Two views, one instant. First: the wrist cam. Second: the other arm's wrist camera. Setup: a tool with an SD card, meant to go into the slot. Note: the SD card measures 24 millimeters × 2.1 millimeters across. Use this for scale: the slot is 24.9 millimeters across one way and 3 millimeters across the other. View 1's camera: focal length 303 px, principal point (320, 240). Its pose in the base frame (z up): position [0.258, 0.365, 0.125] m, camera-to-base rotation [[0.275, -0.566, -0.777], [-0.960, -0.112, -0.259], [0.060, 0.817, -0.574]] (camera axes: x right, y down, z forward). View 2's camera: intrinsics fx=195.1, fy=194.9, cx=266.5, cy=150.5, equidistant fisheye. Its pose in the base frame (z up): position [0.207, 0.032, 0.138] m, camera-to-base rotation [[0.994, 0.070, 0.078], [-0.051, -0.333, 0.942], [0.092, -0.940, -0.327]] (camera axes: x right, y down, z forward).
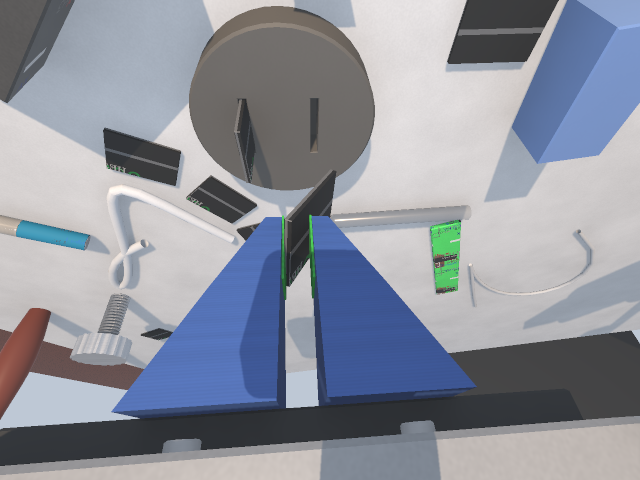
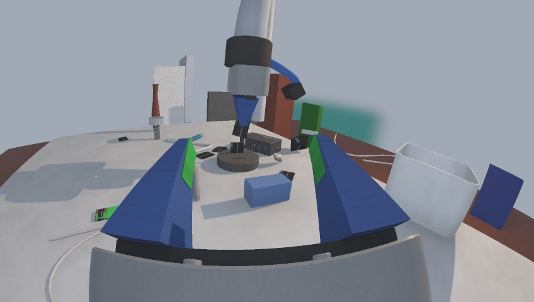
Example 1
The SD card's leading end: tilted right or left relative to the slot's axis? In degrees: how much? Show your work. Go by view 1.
Leading end at (329, 201)
30 mm back along its center line: (290, 252)
If it were straight, that would be at (337, 278)
The difference has a component of 43.6 px left
At about 3.52 px/mm, that's 43.6 / 3.52 = 12.4 mm
Its rear end leans asin(12.4 / 30) = 24° that way, so its leading end points right
Answer: 24° right

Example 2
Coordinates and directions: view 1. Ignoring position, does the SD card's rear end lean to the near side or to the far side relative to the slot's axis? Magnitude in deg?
20° to the near side

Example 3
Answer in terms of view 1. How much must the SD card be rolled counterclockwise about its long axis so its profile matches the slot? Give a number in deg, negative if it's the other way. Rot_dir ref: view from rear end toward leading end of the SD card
1

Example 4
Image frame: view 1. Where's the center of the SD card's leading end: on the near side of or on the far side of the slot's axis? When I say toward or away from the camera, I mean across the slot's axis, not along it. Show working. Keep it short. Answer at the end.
View 1: leading end at (329, 201), slot at (314, 127)
View 2: leading end at (239, 136), slot at (239, 158)
Let g be the gap along the axis, d the offset away from view 1's camera, and s the offset to the right in view 1
s ≈ 3.2 mm
In view 1 it looks 24.5 mm out along the axis: 0.57 g + 0.82 d - 0.02 s = 24.5
In view 2 it looks 34.4 mm out along the axis: 0.93 g - 0.11 d - 0.36 s = 34.4
Solving: g = 38.6 mm, d = 3.1 mm
Answer: Far side
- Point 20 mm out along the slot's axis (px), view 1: (316, 159)
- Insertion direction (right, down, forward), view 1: [-0.06, -0.82, 0.57]
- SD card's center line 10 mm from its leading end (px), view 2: (240, 130)
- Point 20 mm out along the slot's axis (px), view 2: (239, 146)
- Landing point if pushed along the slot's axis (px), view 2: (238, 158)
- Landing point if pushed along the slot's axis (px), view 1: (322, 133)

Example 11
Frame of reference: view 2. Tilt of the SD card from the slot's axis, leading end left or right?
Left

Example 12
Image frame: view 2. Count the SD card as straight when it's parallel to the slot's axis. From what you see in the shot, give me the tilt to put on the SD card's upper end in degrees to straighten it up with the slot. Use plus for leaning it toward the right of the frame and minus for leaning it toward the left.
-11°
